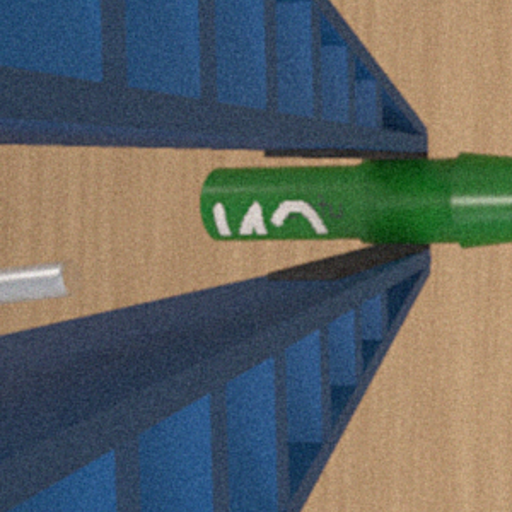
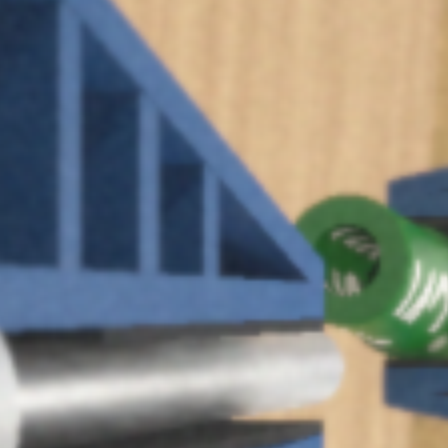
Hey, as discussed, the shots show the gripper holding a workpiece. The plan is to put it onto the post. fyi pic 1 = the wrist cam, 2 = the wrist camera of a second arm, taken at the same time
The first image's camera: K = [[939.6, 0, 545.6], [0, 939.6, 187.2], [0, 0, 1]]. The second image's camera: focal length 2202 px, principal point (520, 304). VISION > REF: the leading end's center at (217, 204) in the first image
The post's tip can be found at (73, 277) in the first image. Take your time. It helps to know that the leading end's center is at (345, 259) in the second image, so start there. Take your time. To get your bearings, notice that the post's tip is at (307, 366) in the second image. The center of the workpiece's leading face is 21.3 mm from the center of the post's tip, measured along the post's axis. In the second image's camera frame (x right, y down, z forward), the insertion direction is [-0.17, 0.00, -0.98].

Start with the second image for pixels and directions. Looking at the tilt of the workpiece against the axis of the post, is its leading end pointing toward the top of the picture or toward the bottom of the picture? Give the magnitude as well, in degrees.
Up, 6 degrees
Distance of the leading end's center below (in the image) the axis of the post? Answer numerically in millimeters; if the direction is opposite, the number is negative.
-8
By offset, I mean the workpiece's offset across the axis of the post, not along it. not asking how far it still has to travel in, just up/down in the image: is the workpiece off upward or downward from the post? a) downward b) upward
b
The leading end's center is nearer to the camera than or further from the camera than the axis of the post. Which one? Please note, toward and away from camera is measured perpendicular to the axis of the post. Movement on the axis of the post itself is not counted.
Further
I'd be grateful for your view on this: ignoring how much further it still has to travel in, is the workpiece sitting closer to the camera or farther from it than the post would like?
farther
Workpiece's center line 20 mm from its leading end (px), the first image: (354, 202)
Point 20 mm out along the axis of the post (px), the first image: (205, 262)
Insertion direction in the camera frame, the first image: [-0.98, 0.12, 0.15]
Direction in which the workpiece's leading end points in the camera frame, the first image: [-0.99, 0.02, 0.14]
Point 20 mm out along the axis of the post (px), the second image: (377, 359)
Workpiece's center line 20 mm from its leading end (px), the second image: (401, 288)
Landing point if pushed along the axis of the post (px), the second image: (266, 253)
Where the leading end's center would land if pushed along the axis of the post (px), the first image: (78, 222)
